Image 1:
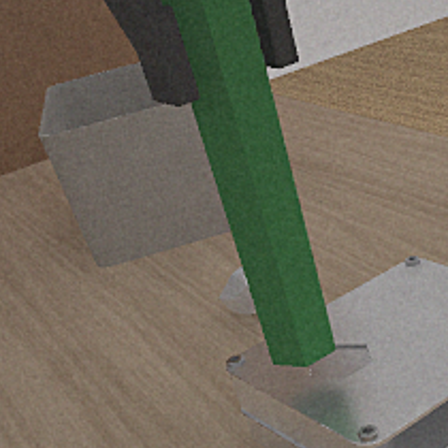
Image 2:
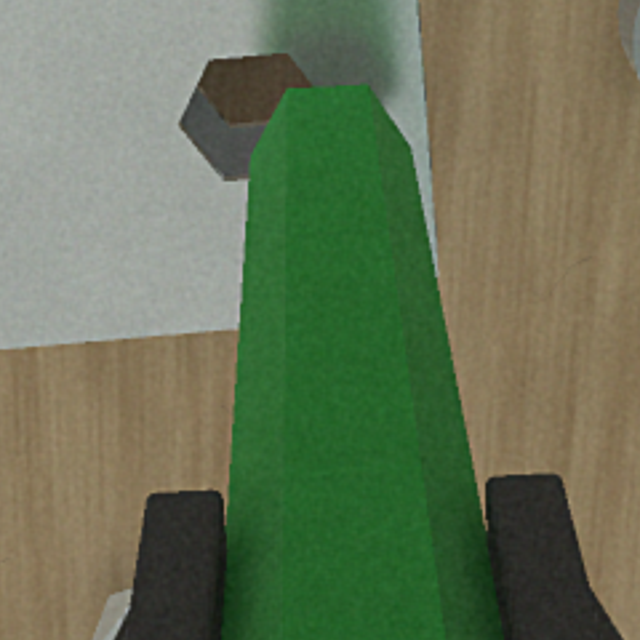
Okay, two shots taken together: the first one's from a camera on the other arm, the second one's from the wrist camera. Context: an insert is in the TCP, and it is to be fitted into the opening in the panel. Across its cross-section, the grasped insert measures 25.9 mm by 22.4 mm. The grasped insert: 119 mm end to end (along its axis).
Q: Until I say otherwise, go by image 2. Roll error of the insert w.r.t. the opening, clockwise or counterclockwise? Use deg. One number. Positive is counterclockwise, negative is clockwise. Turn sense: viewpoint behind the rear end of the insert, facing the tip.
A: -3
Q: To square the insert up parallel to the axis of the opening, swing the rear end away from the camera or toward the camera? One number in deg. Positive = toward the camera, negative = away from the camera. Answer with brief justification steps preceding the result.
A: If it were straight, the insert would be seen about 28° from end-on
It's seen about 25° from end-on
Its rear end leans 28 - 25 = 3° toward the camera, so its tip points away from the camera
Answer: -3
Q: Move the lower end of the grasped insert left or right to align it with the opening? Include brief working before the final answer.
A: Tip at (330, 148), opening at (255, 118)
Gap along the axis ≈ 11.0 mm
Pushed straight in, it lands at (329, 117)
Its miss has a component of 74.3 px right
Scale that way ≈ 5.91 px/mm
Offset = 74.3 / 5.91 = 12.6 mm
Answer: Left
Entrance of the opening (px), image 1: (339, 361)
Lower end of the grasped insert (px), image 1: (303, 350)
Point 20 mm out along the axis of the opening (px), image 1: (326, 312)
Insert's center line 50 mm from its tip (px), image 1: (266, 215)
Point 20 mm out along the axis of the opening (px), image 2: (250, 177)
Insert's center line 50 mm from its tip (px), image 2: (341, 320)
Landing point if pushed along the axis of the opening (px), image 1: (311, 376)
